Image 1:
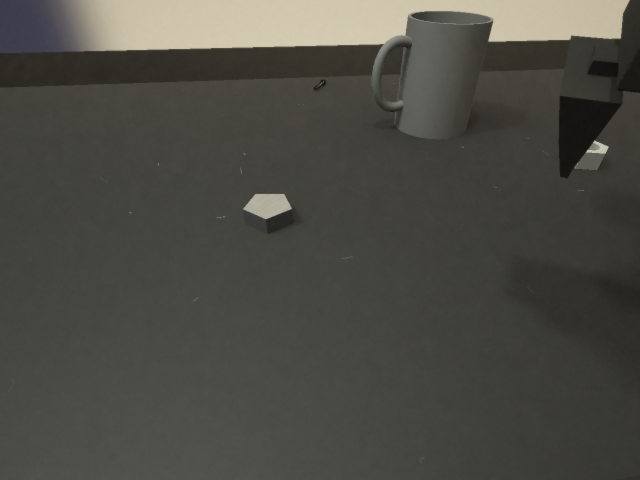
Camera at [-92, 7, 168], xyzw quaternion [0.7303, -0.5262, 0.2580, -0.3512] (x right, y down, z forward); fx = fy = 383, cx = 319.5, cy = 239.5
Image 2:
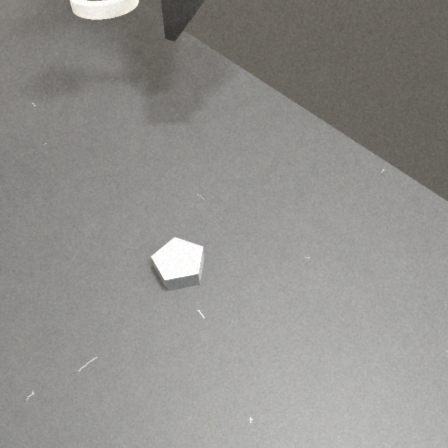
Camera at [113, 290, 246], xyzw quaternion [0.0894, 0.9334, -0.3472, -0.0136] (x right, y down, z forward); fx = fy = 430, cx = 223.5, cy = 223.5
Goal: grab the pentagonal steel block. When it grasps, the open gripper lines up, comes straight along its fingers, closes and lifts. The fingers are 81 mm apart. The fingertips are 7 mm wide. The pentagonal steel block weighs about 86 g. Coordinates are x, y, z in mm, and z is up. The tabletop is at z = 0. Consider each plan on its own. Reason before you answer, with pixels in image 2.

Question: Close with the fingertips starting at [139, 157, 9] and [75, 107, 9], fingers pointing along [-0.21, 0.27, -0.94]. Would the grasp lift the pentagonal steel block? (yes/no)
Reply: Open fingertips: [158, 320] and [243, 240]
Their height above the table: 9 mm
Way in: clear.
The fingers overlap it by 6 mm from their tips.
They meet a corner or a slope.
That's too steep for friction to hold.
Answer: no

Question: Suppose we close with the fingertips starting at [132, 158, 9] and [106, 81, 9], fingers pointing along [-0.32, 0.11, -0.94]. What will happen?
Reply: Open fingertips: [169, 320] and [194, 221]
Their height above the table: 9 mm
Way in: clear.
The fingers overlap it by 7 mm from their tips.
Width at the pads: 33 mm
Once gripped, the pads press on it about 20° from head-on.
Weight: about 86 g
Center of mass: [179, 264]
The pads can hold that.
Answer: It's held firmly, and lifts cleanly.
